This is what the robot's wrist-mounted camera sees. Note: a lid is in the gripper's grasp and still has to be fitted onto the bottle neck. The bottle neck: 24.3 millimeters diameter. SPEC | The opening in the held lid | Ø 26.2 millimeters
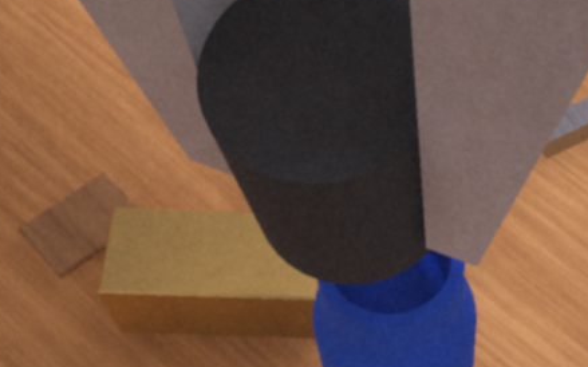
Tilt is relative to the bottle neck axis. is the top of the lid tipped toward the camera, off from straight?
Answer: yes
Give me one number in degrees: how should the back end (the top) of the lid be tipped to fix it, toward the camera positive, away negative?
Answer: -7°
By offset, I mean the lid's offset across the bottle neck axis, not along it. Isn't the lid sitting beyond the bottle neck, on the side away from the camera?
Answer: No
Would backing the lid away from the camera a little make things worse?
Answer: No
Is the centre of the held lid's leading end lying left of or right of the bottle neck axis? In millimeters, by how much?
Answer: left, 4.1 mm
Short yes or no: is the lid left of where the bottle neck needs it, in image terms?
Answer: Yes
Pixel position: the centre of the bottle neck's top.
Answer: (389, 259)
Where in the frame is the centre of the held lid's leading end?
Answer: (355, 191)
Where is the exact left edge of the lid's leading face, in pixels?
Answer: (256, 204)
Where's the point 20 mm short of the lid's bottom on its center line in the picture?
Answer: (333, 119)
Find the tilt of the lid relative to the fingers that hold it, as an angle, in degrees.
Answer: 7 deg
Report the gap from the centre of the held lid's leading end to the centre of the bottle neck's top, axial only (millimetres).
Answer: 21.0 mm
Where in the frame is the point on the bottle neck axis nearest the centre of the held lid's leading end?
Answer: (383, 184)
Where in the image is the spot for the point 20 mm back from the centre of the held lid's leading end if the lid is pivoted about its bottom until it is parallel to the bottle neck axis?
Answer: (343, 101)
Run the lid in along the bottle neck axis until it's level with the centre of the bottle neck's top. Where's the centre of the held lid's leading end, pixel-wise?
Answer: (364, 266)
